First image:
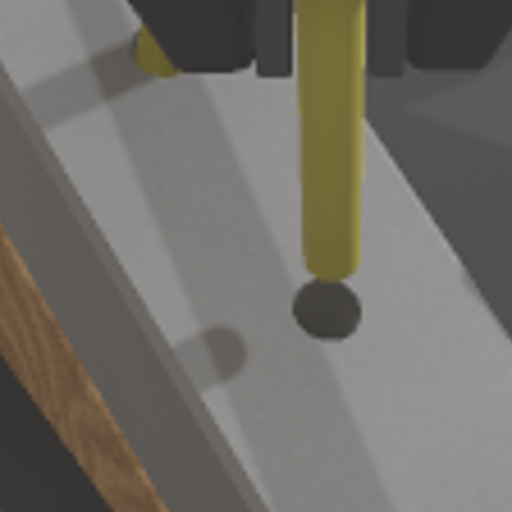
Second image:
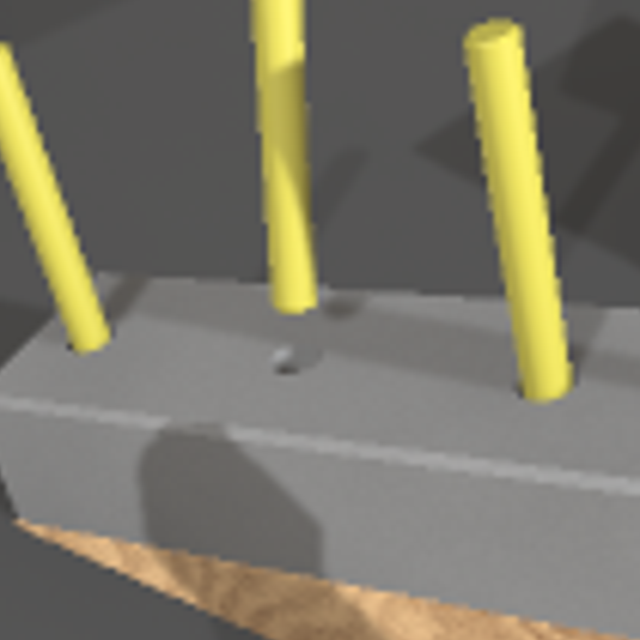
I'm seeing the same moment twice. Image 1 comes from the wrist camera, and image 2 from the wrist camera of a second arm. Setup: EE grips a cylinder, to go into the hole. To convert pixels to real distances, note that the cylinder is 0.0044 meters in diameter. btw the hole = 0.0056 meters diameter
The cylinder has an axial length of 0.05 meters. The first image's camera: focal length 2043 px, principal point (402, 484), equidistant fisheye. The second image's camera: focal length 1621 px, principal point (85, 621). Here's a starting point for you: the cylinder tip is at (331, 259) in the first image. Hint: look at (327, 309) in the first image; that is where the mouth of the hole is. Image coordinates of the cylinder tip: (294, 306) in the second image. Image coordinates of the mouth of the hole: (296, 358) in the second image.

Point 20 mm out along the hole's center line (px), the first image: (383, 177)
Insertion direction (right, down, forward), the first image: [-0.23, 0.39, 0.89]
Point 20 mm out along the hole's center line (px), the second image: (250, 188)
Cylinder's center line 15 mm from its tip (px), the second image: (285, 162)
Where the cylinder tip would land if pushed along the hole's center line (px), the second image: (308, 357)
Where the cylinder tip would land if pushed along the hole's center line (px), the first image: (315, 298)

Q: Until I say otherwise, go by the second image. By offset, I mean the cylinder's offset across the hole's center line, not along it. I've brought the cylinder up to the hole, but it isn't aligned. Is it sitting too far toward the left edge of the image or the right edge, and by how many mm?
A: The right edge, 1.2 mm

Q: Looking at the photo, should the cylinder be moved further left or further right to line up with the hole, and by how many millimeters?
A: Further left, 1.2 mm

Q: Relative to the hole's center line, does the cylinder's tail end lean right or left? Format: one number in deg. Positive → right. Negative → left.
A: 10

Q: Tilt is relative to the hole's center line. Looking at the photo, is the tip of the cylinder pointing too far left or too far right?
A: It's pointing too far left.

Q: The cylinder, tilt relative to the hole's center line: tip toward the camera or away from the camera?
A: Toward

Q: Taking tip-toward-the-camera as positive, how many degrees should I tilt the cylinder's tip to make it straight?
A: -6 degrees
